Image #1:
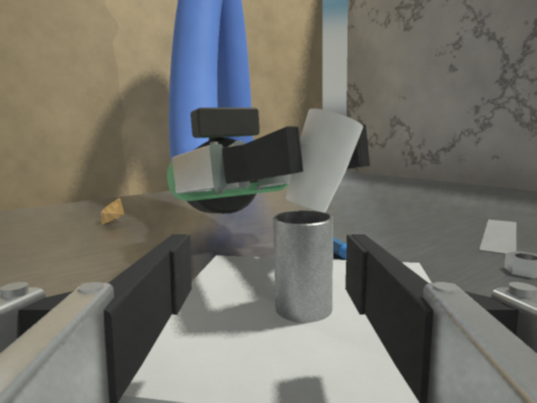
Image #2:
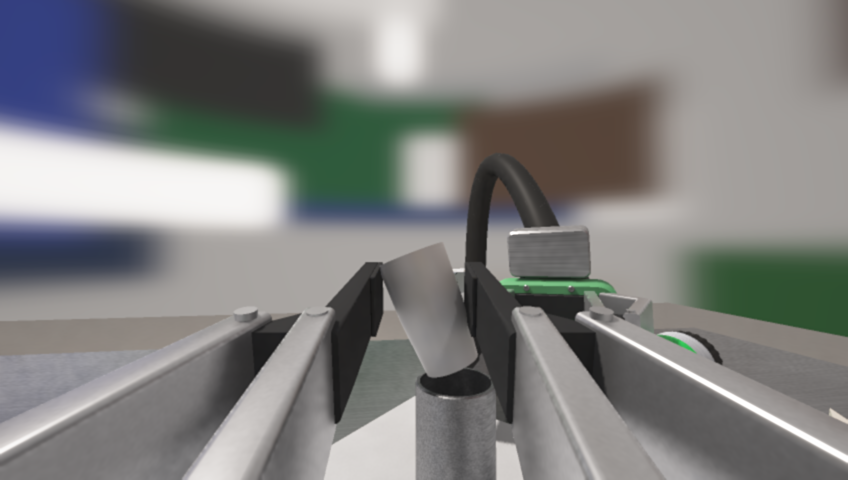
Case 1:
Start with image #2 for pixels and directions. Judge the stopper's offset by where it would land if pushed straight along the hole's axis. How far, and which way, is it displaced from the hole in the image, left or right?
1.1 mm left

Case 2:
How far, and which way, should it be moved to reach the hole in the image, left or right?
1.1 mm right

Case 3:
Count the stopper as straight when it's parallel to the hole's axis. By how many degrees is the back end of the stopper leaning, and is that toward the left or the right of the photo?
21.3°, toward the left.

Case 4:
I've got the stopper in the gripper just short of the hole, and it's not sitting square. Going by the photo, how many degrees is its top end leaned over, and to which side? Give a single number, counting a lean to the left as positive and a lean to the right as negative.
21.3°

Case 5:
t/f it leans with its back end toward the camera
false

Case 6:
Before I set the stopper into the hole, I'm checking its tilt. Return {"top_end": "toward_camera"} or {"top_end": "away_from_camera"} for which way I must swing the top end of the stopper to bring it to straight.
{"top_end": "toward_camera"}
